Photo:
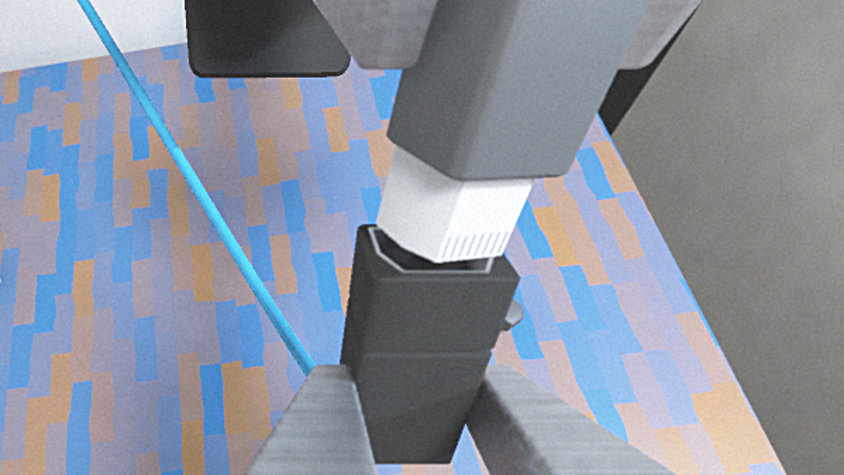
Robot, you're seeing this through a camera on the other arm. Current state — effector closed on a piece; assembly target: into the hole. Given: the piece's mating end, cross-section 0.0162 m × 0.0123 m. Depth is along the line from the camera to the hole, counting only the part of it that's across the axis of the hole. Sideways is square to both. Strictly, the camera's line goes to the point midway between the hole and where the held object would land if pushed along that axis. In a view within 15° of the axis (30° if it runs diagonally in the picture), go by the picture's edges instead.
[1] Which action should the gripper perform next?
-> Swing the piece's back end 5° left and 4° toward the camera, pivoting on its leading end. Roll it 21° clockwise, as seen from its back end. Shift the piece 1.0 mm left and 2.4 mm away from the camera. Then push it straight in.
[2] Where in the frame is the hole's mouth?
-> (433, 248)
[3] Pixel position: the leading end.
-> (442, 239)
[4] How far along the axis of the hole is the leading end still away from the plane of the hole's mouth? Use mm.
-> 3.0 mm
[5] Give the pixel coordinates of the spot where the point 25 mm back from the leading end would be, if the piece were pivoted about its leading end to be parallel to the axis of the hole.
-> (491, 47)
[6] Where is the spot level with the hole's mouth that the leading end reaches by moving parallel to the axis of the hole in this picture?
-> (438, 257)
